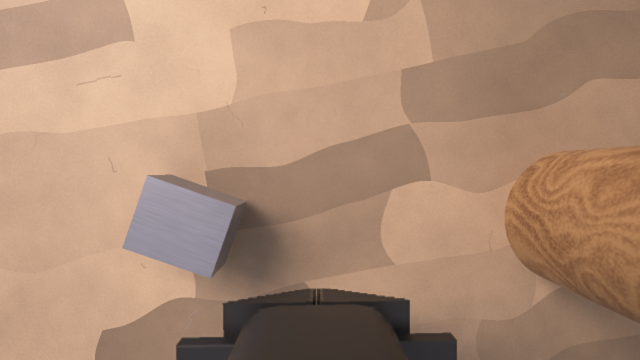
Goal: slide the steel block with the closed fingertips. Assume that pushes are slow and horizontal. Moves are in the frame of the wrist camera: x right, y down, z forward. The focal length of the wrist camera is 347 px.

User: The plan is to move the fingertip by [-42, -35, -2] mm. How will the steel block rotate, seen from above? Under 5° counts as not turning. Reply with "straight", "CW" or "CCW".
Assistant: CCW

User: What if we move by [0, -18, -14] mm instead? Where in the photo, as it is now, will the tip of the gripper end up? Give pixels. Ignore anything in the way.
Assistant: [316, 267]
